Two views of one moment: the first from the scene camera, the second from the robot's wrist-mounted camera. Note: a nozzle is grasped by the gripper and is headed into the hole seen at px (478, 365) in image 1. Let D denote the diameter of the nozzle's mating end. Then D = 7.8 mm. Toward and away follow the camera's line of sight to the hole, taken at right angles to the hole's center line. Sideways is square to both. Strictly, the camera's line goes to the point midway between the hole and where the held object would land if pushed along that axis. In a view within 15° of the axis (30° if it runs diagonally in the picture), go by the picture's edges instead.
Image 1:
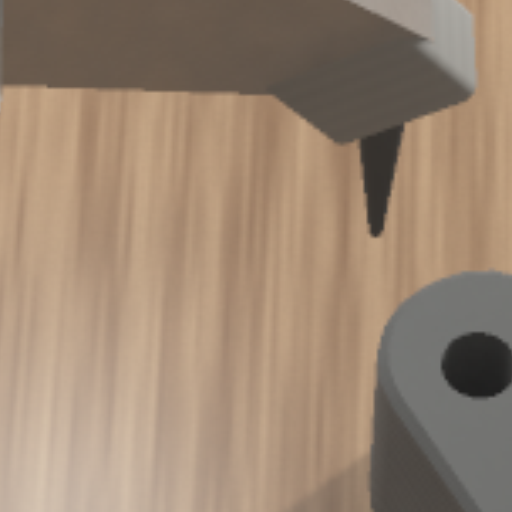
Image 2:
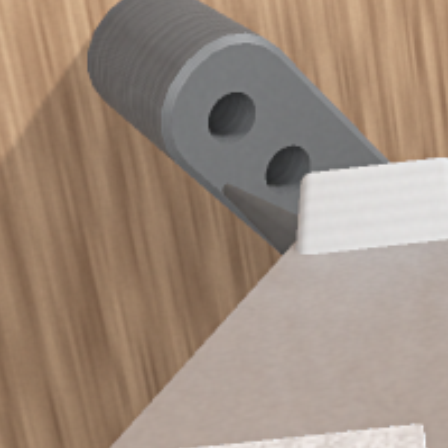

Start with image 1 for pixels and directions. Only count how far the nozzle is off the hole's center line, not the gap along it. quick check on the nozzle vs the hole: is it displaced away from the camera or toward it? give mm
away from the camera, 2.0 mm
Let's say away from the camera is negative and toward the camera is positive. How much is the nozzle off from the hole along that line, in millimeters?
-2.0 mm
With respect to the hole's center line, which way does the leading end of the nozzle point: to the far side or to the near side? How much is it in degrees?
Near side, 5 deg
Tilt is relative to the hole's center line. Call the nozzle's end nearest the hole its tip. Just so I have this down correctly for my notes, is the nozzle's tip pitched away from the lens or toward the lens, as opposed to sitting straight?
Toward
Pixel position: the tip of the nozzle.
(375, 231)
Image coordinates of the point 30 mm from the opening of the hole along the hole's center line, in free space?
(495, 229)
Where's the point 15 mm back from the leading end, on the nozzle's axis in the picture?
(379, 148)
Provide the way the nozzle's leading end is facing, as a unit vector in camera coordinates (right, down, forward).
[-0.05, 0.55, 0.84]
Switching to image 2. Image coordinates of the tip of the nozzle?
(227, 188)
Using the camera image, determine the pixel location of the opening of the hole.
(232, 118)
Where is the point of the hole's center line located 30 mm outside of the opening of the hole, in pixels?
(327, 186)
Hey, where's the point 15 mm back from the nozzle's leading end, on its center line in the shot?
(276, 224)
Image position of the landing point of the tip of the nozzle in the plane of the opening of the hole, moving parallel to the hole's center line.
(158, 131)
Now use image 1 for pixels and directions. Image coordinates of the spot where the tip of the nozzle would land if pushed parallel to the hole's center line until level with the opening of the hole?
(369, 340)
